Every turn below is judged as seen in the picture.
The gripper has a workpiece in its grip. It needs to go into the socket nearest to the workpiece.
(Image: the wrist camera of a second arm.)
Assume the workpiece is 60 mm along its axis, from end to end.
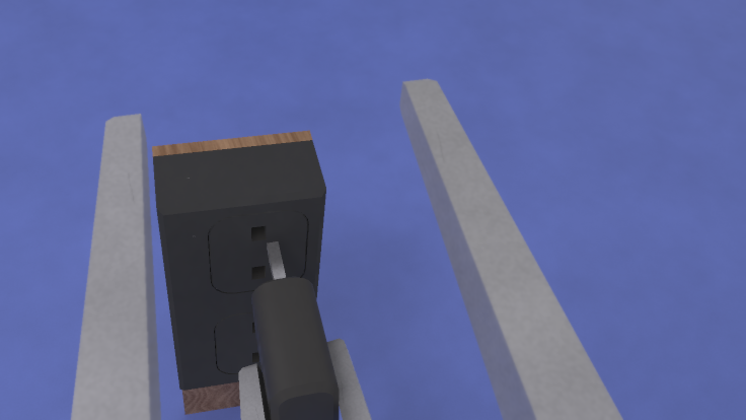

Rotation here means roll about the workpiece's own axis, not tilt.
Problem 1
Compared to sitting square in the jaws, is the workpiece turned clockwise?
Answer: Yes
